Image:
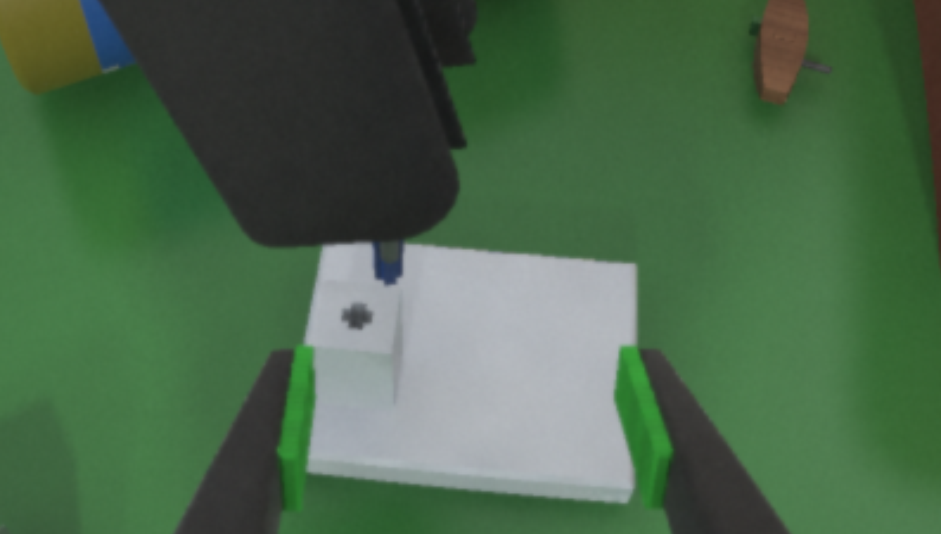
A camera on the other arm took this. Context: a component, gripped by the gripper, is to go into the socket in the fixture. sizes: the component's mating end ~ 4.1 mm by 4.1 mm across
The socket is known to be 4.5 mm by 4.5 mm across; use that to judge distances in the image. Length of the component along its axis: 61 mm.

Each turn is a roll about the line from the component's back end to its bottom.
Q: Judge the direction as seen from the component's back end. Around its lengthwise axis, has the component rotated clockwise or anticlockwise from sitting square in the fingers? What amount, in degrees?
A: 15° anticlockwise
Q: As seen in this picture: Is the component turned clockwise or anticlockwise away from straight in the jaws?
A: Anticlockwise
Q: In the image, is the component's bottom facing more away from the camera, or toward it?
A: Away
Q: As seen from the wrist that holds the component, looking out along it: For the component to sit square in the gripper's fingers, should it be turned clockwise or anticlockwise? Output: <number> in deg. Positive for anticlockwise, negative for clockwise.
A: -15
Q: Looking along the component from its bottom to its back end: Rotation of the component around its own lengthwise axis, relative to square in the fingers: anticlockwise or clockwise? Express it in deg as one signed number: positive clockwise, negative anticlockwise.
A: 15
